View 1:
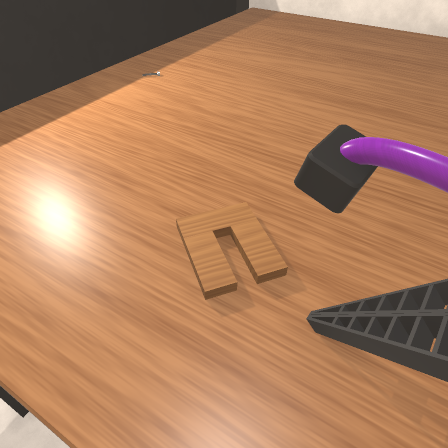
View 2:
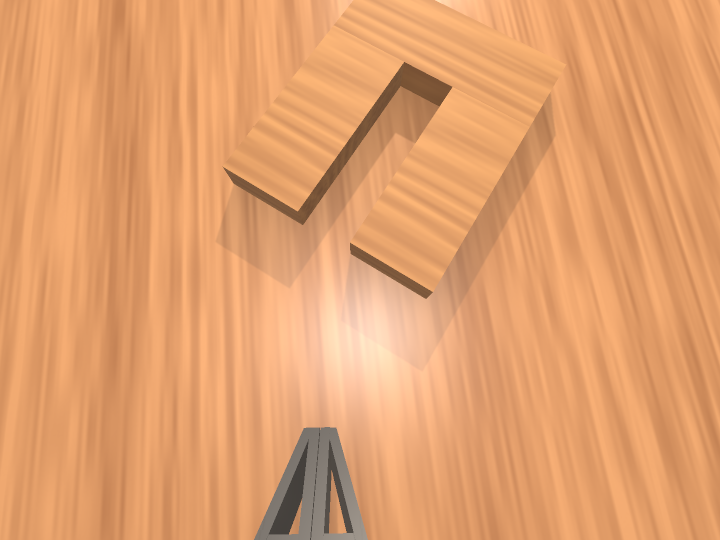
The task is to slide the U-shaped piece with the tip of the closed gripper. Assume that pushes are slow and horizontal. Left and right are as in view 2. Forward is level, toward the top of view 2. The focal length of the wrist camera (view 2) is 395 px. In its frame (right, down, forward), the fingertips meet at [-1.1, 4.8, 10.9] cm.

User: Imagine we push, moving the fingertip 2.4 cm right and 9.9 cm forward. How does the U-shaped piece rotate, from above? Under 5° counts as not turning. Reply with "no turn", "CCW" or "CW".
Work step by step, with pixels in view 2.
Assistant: The push goes from [321, 443] to [400, 128].
In view 2, it goes mostly up.
The center of mass is at [403, 118].
The push's line passes through the center of mass.
Pushing up, through the center of mass, slides it with almost no turn.
Answer: no turn

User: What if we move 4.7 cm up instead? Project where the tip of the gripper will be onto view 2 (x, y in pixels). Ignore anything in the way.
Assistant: [295, 496]
